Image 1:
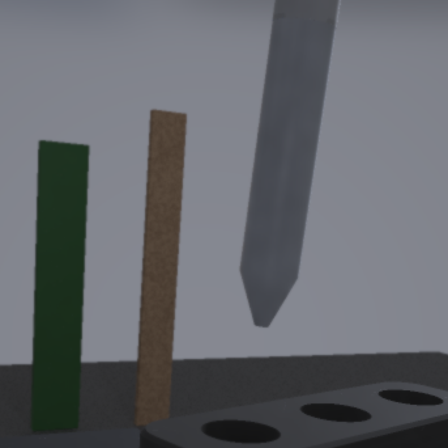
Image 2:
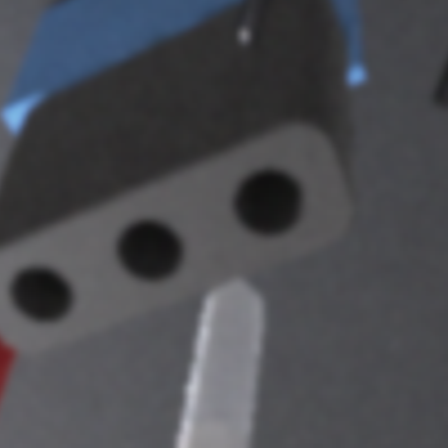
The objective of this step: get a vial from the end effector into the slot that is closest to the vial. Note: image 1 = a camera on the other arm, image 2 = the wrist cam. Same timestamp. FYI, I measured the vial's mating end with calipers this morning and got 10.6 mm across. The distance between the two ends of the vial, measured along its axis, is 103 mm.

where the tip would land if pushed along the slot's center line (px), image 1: [253, 419]
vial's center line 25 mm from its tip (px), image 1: [281, 185]
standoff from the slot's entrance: 17.6 mm
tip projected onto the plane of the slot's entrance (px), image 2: [242, 234]
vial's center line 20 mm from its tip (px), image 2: [230, 341]
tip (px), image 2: [238, 284]

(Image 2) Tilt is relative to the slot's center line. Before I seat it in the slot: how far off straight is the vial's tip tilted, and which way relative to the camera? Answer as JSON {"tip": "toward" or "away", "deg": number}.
{"tip": "away", "deg": 4}

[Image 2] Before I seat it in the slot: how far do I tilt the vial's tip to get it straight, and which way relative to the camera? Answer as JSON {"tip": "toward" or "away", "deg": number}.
{"tip": "toward", "deg": 4}

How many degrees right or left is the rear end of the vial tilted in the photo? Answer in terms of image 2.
2° left.

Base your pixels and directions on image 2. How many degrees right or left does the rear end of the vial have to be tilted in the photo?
2° right.
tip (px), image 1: [261, 325]
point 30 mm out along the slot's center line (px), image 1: [254, 258]
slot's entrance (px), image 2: [269, 203]
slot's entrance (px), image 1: [240, 431]

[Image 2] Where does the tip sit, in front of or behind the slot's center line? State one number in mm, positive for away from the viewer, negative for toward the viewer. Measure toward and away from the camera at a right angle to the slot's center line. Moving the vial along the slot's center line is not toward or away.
+6.9

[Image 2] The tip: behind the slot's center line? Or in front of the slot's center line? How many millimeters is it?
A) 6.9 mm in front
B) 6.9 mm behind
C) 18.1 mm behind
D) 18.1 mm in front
B
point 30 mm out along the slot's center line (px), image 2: [265, 291]
